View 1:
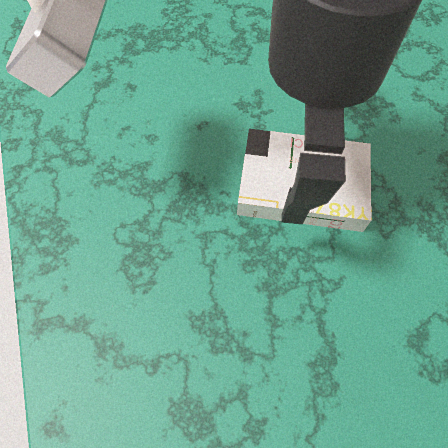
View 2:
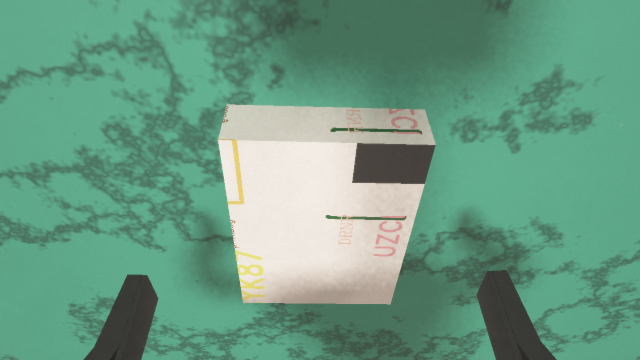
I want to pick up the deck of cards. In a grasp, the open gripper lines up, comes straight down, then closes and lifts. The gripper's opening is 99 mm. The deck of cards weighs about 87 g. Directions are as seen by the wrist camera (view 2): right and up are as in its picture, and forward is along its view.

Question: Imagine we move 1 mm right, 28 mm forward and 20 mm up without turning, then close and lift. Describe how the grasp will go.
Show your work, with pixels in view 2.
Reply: Open fingertips: (185, 213) and (456, 210)
Their height above the table: 13 mm
Way in: clear.
The fingers overlap it by 6 mm from their tips.
Width at the pads: 65 mm
Once gripped, the pads press on it head-on.
Weight: about 87 g
Center of mass: (321, 219), 8 mm horizontally from the middle of where it's gripped
The pads can hold that.
Answer: It's held firmly, and lifts cleanly.
